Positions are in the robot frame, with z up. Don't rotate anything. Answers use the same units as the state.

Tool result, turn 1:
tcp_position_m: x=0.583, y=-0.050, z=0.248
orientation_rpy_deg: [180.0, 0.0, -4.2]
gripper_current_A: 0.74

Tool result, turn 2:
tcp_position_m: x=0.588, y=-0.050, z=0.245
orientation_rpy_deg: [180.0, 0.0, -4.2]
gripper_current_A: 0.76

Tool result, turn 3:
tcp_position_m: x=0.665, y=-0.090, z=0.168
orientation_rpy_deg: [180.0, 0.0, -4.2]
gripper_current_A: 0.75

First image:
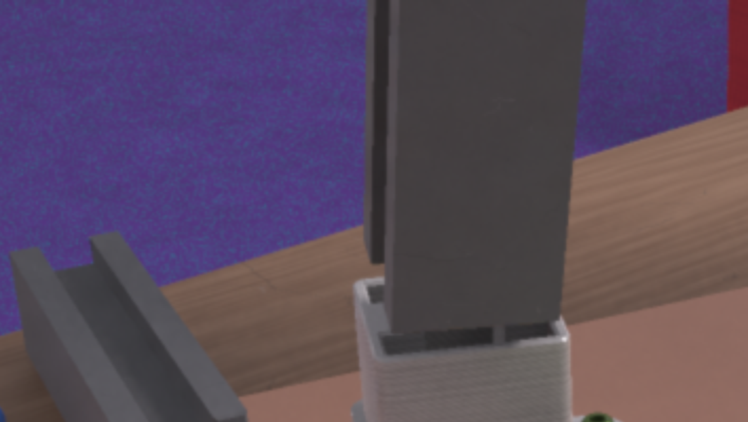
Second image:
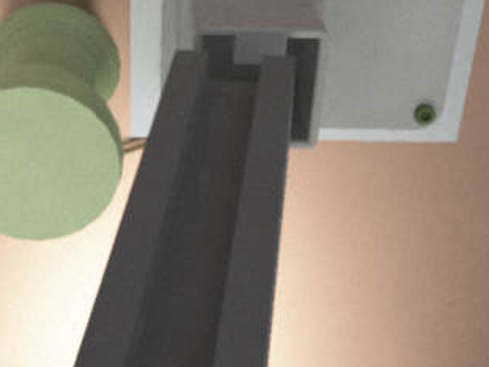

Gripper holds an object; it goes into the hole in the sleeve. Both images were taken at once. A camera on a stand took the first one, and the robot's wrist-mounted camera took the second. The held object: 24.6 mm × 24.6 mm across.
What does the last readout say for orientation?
[180.0, 0.0, -4.2]
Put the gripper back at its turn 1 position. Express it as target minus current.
x=-0.082, y=0.040, z=0.080
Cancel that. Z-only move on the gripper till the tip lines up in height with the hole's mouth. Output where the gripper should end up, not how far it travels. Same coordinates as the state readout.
x=0.665, y=-0.090, z=0.161
